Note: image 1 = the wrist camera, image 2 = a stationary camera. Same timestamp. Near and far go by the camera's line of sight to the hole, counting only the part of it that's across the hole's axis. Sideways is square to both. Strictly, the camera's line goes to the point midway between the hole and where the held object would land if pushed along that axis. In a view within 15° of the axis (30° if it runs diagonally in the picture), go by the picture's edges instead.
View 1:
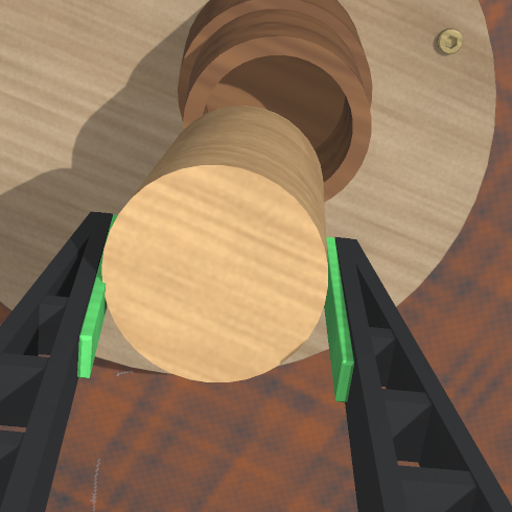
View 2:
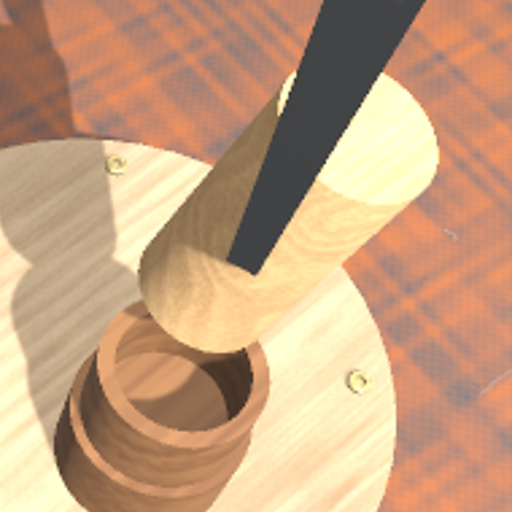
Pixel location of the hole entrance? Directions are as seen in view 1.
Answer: (277, 128)
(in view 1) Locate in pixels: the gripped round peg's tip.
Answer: (242, 186)
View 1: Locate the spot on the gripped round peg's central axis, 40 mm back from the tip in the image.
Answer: (221, 254)
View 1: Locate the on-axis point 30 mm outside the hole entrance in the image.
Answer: (282, 200)
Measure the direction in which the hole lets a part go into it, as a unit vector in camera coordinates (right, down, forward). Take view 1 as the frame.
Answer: [-0.03, -0.44, 0.90]
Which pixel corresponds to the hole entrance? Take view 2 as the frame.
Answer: (183, 368)
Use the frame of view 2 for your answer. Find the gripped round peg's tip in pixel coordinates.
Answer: (204, 288)
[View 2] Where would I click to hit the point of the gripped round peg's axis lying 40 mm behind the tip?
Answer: (325, 164)
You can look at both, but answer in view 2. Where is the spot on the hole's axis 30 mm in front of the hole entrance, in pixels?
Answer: (227, 285)
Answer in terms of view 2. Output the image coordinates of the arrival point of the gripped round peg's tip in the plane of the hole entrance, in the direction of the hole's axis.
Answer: (179, 338)
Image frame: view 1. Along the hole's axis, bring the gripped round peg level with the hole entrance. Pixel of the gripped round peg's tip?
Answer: (243, 144)
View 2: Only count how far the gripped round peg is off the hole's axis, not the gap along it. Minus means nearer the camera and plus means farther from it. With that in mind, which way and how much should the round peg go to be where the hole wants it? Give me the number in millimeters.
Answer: -6 mm
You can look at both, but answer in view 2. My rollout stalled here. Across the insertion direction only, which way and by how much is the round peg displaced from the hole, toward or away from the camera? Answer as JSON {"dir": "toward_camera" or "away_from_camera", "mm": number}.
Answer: {"dir": "away_from_camera", "mm": 6}
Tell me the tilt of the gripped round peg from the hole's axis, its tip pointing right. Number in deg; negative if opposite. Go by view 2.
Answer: -11.0
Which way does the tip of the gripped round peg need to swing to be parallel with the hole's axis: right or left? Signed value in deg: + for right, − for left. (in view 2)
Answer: 11.0
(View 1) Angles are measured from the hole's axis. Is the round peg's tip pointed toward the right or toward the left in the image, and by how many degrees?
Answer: Toward the right, 2.8°
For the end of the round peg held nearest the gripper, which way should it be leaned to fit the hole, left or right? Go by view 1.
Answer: right
